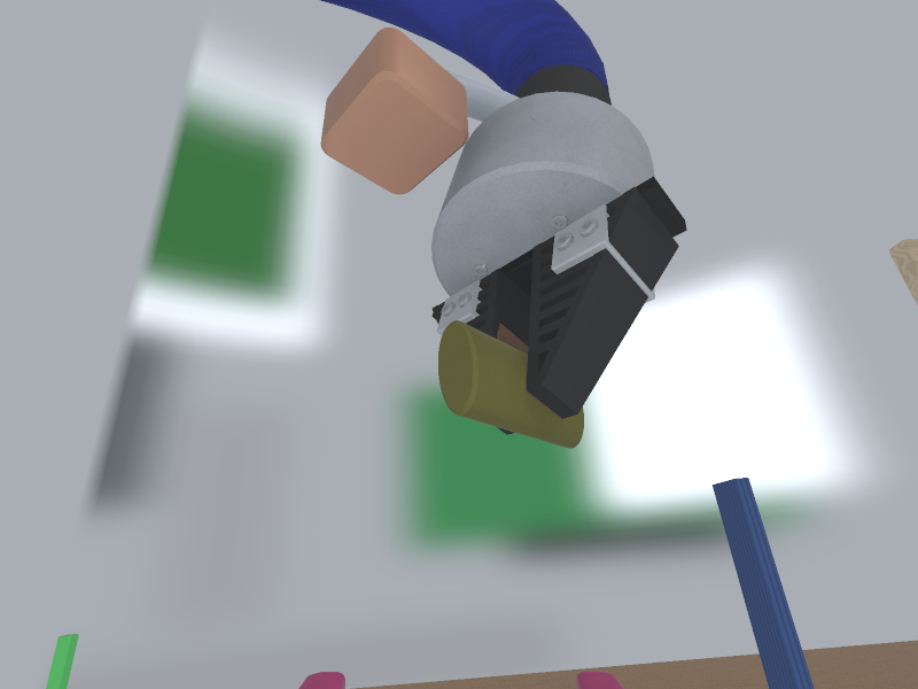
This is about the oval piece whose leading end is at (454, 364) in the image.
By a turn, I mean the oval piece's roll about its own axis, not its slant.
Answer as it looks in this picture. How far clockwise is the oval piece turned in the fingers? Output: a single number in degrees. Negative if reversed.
-7
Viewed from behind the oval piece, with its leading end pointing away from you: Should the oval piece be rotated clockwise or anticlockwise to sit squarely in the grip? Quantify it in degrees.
7° anticlockwise
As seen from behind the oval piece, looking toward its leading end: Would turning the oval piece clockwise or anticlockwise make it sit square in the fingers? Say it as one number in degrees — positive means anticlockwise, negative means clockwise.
7
